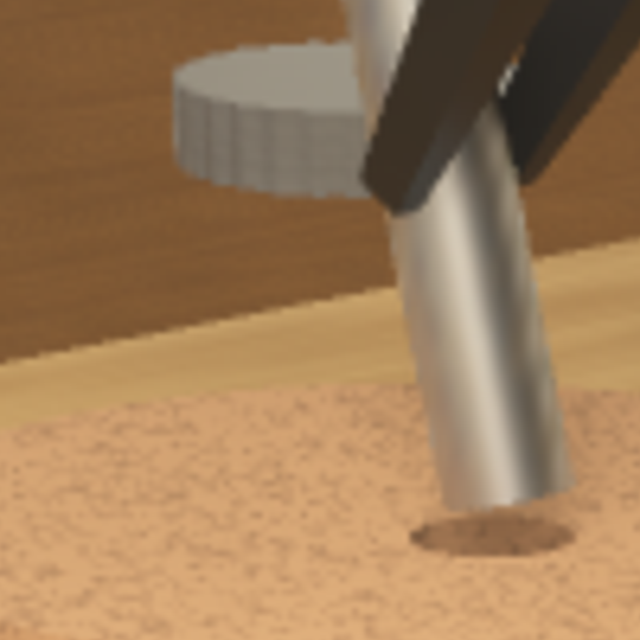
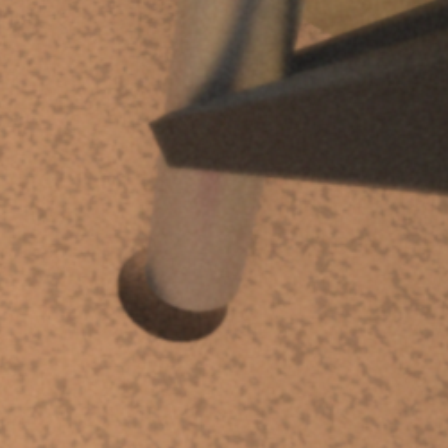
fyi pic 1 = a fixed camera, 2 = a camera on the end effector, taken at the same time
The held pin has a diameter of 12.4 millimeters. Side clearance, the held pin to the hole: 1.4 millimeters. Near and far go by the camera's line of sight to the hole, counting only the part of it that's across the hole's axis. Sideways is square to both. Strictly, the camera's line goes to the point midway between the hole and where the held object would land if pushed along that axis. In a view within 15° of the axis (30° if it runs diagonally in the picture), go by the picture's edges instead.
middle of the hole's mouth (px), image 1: (492, 536)
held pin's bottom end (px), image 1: (509, 497)
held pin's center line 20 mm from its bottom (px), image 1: (468, 288)
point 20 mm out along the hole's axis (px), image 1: (488, 330)
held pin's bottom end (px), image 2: (192, 274)
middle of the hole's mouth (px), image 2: (172, 292)
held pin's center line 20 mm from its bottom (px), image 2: (210, 172)
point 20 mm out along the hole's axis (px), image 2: (212, 219)
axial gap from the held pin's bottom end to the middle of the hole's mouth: 3.4 mm
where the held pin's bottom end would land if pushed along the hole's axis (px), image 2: (186, 285)
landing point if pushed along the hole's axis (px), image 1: (510, 532)
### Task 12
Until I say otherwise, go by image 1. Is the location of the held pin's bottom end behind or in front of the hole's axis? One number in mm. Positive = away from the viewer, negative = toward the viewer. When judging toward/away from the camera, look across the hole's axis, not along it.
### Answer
1.7
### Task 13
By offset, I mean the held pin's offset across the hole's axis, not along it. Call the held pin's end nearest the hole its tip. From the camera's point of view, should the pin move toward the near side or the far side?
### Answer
Toward the near side.
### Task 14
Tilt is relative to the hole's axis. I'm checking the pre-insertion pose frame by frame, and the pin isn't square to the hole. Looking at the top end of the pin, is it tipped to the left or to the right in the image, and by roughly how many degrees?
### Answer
To the left, about 9.6°
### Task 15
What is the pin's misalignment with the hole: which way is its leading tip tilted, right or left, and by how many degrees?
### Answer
Right, 9.6 degrees
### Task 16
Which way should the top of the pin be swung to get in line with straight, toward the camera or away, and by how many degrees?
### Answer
Toward the camera, 8.5°
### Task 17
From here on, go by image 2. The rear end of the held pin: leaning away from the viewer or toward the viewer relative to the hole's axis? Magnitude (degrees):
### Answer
5.8° away
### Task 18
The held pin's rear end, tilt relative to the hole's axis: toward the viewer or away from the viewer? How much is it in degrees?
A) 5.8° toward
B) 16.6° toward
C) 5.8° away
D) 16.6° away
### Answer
C
